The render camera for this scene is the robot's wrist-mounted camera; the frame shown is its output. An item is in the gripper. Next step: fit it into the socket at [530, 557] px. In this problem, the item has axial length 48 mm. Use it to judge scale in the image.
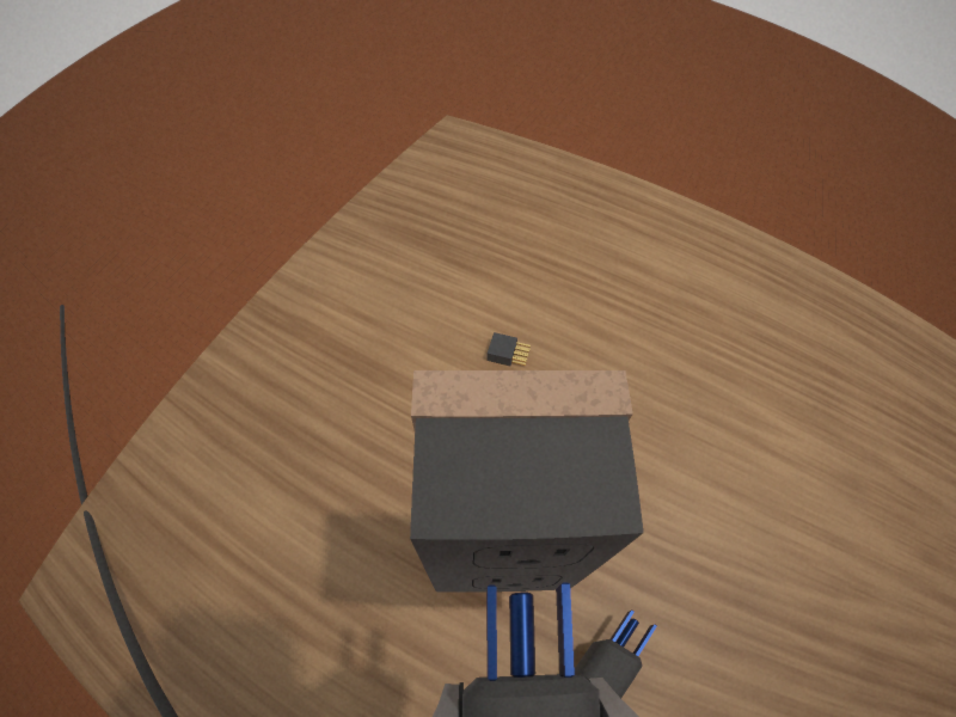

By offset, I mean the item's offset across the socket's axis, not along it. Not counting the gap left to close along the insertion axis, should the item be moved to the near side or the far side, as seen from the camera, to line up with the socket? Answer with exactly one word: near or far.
far
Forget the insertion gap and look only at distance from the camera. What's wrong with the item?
Too close to the camera.
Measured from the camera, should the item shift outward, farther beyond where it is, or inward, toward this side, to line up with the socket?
Outward
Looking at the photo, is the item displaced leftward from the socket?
Yes
